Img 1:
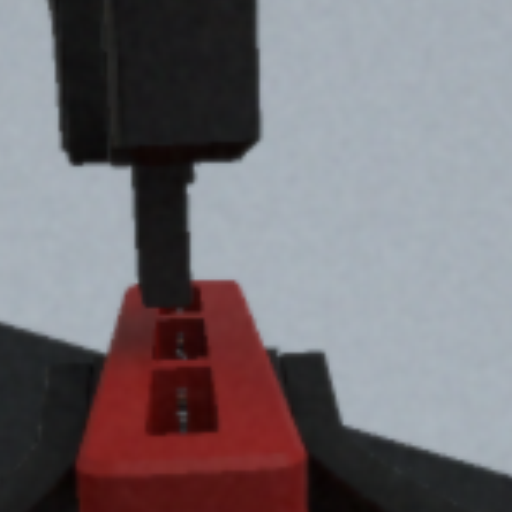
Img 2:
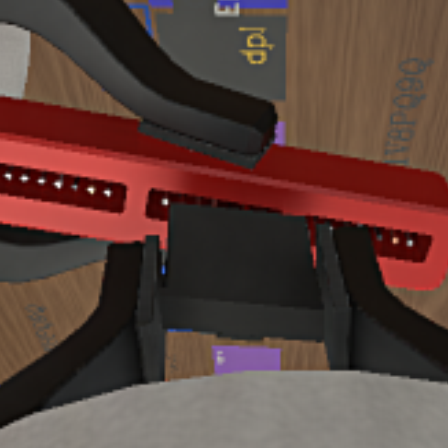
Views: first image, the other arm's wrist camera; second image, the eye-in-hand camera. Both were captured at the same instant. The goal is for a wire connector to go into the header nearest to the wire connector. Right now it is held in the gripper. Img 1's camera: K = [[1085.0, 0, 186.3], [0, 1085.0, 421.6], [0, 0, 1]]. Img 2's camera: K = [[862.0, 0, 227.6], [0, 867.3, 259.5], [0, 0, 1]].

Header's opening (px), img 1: (180, 337)
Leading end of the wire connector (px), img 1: (162, 293)
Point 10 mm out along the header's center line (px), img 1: (176, 252)
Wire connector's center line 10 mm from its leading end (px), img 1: (158, 209)
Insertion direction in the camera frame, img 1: [0.05, 0.96, 0.27]
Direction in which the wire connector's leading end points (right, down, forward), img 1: [0.05, 0.97, 0.25]
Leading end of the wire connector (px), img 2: (236, 222)
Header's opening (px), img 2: (214, 214)
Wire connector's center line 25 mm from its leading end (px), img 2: (242, 306)
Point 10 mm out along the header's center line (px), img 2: (213, 243)
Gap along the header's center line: 4.7 mm
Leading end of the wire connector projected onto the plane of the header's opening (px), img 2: (236, 208)
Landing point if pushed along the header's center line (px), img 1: (165, 331)
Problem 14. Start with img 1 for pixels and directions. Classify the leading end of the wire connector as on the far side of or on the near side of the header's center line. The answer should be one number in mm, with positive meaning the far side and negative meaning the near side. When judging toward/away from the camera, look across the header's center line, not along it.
3.8
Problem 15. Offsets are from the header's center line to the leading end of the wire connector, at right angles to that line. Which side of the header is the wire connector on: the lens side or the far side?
the far side
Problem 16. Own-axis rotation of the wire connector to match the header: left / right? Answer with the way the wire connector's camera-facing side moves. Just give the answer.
Left
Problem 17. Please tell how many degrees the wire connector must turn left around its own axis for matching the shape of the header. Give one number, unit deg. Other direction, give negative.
3
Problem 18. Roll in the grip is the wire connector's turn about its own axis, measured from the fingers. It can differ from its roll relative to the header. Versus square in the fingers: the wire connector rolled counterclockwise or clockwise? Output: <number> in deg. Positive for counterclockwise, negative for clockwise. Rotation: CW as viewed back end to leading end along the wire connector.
-11
